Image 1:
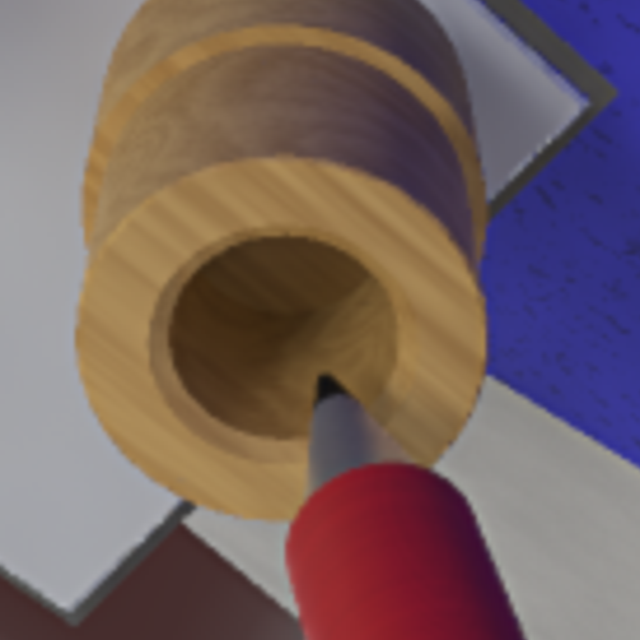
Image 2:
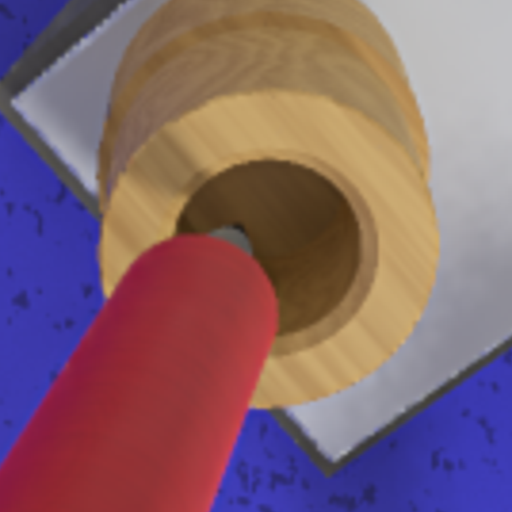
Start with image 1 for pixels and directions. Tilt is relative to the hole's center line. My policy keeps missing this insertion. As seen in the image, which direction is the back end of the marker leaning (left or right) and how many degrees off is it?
Right, 8 degrees

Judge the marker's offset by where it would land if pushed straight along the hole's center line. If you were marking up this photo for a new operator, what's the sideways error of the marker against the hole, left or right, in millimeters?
Right, 3.9 mm

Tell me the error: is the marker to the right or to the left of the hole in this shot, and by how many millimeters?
To the right, 3.9 millimeters

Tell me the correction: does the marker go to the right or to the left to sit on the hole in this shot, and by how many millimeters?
To the left, 3.9 millimeters

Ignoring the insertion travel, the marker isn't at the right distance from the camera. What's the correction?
Bring it closer to the camera.

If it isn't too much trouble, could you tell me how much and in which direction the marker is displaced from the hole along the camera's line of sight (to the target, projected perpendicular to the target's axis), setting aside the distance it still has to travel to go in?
3.0 mm away from the camera
